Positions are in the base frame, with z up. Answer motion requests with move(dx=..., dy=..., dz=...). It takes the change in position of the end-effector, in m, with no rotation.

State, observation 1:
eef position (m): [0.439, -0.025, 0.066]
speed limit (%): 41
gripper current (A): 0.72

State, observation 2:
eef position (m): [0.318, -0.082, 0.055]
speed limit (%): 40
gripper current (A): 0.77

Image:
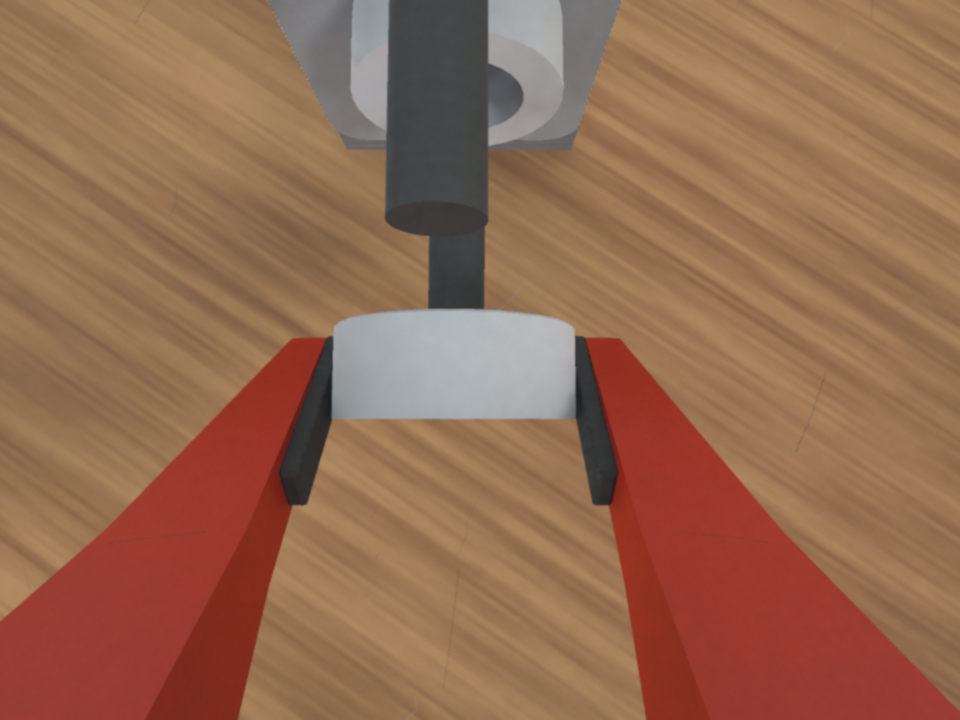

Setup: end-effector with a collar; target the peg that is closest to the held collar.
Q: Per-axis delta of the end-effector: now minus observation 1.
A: [-0.121, -0.057, -0.011]
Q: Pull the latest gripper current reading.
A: 0.77 A
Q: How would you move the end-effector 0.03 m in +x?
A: move(dx=0.030, dy=0.000, dz=0.000)
